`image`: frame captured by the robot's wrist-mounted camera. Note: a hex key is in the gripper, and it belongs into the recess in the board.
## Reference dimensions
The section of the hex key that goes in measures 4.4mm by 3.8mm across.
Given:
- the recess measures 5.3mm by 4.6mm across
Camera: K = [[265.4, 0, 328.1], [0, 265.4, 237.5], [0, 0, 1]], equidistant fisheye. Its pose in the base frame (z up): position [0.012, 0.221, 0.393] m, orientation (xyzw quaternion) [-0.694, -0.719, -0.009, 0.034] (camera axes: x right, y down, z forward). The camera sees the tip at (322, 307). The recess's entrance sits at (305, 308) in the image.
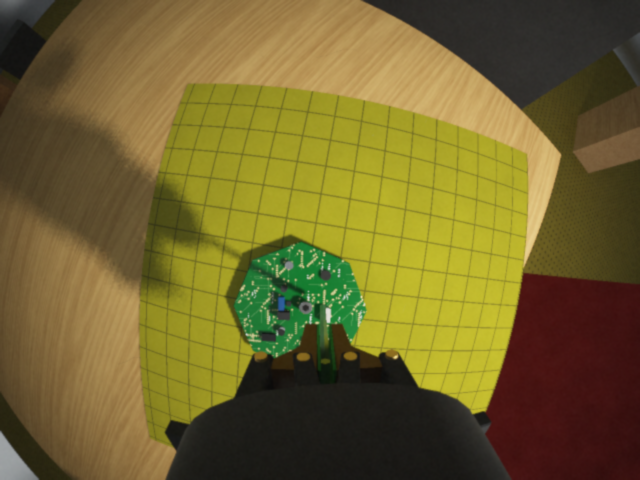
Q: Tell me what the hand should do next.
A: Swing the hex key's rear end 4 deg toward the top of the picture, pivoting on its tip. Move the hex key 11.9 mm to the left and 2.1 mm toward the bottom of the picture. Then push it straight in.
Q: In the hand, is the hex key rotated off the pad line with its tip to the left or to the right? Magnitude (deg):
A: 1 deg right
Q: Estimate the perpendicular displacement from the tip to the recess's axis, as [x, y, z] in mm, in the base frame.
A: [2.5, -11.8, 0.0]
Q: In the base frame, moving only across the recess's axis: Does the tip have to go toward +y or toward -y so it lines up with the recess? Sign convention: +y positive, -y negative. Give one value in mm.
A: -11.8
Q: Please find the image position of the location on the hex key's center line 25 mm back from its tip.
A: (323, 319)
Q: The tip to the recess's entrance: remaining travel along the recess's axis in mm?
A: Unclear from nearly end-on: probably 0 to 16 mm. A side view would settle it.
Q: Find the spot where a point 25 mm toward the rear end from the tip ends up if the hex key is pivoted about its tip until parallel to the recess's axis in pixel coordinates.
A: (324, 316)
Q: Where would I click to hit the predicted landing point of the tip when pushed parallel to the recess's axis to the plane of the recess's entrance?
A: (322, 305)
